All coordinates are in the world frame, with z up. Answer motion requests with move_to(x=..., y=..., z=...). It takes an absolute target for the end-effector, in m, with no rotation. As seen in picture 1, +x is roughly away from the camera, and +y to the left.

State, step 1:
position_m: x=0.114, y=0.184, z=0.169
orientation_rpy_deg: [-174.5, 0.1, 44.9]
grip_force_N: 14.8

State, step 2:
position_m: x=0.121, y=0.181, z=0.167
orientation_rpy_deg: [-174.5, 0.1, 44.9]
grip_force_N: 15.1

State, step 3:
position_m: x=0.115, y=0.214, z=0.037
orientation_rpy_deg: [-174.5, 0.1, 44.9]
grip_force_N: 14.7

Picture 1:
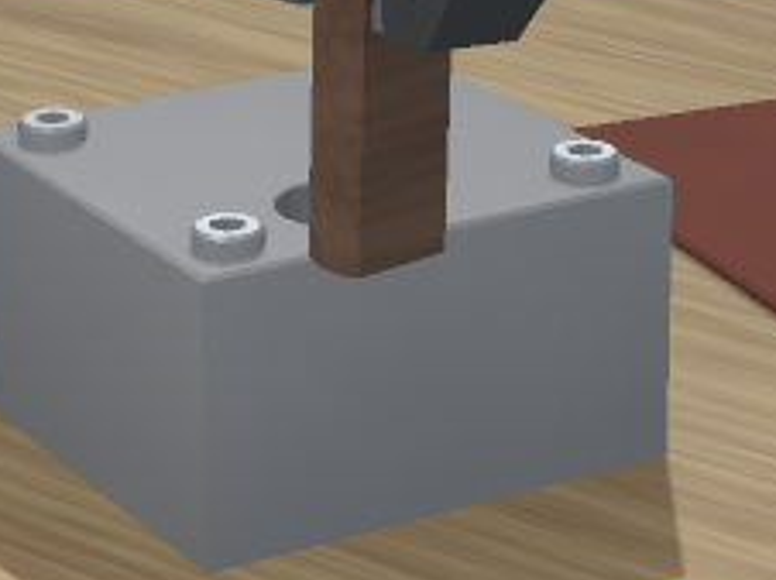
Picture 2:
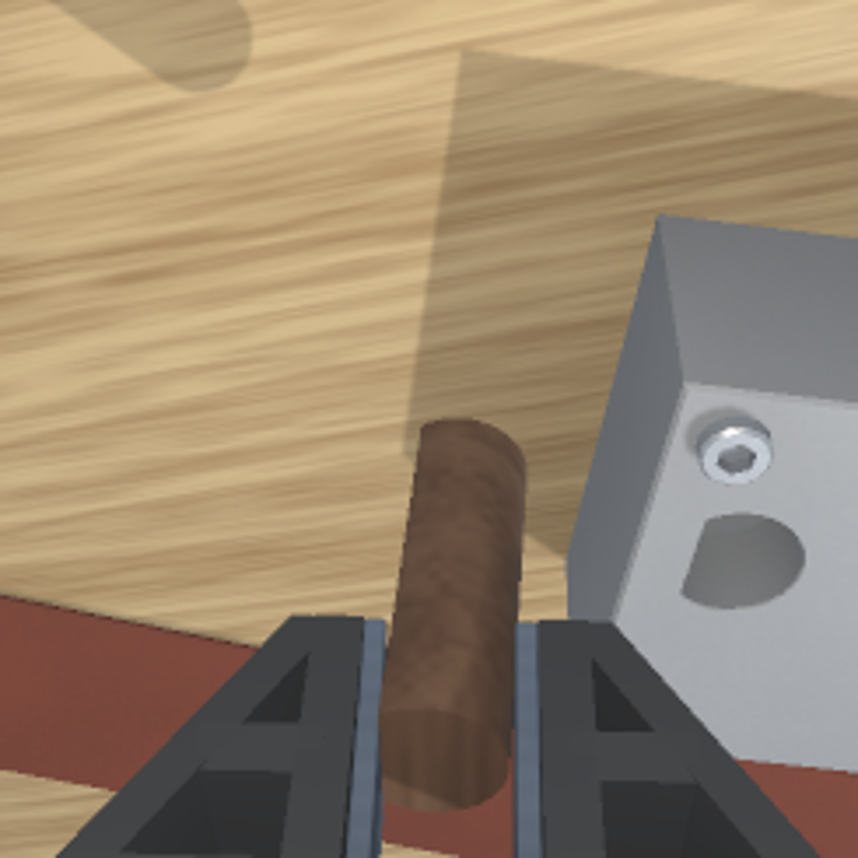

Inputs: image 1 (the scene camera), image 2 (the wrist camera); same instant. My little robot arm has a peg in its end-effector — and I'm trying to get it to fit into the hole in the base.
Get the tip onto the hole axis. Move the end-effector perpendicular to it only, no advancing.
move_to(x=0.144, y=0.219, z=0.037)
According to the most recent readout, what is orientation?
[-174.5, 0.1, 44.9]
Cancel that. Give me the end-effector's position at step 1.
x=0.114, y=0.184, z=0.169
